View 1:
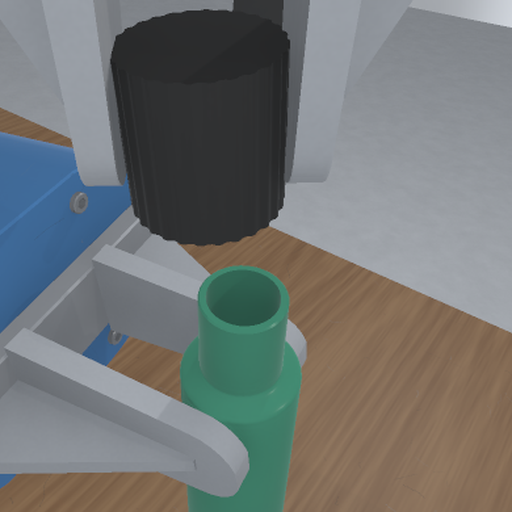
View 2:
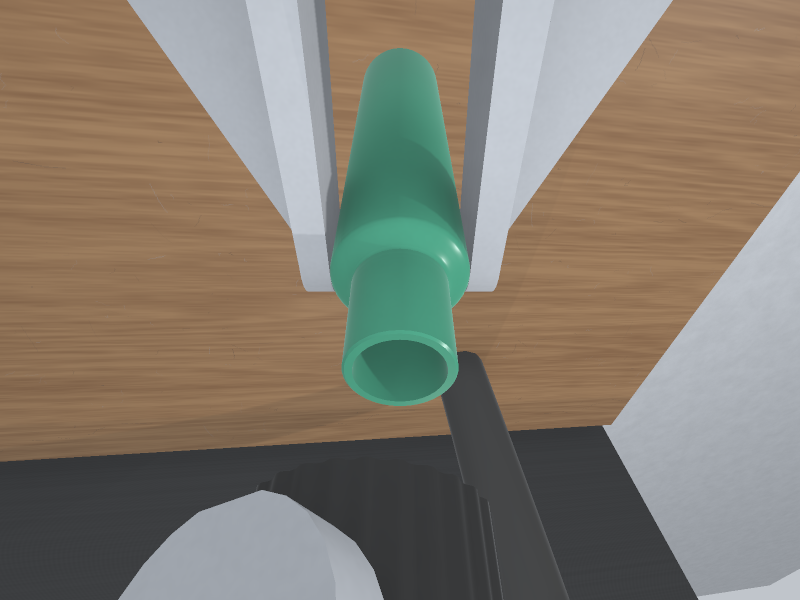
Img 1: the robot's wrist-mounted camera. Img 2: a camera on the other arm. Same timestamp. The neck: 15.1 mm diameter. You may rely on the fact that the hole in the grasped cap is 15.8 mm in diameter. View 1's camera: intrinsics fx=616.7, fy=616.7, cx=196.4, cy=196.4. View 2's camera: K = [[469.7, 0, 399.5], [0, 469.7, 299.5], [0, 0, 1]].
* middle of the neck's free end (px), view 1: [243, 296]
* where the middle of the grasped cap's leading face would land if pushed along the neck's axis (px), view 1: [208, 296]

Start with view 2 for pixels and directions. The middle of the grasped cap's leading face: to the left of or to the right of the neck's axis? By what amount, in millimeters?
left, 2.9 mm

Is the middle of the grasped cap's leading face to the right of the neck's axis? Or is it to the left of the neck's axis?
left
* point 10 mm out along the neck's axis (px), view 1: [245, 252]
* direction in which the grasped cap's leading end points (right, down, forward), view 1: [0.06, 0.80, 0.60]

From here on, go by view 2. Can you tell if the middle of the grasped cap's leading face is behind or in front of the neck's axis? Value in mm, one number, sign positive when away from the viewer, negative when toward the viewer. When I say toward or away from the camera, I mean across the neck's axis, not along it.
-4.8

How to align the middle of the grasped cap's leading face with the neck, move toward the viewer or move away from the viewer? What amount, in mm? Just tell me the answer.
away, 4.8 mm
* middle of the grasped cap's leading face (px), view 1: [207, 195]
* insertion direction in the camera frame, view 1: [0.02, 0.78, 0.62]
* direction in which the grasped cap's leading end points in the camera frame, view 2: [0.00, -0.64, 0.77]
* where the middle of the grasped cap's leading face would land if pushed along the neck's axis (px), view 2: [377, 346]
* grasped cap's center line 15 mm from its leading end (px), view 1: [202, 102]
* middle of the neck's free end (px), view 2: [400, 372]
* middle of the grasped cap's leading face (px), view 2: [368, 526]
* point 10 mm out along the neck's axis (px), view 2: [400, 442]

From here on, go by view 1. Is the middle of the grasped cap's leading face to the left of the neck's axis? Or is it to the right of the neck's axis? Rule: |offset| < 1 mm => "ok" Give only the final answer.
left

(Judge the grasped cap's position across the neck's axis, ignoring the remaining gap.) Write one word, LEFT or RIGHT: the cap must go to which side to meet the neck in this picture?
RIGHT
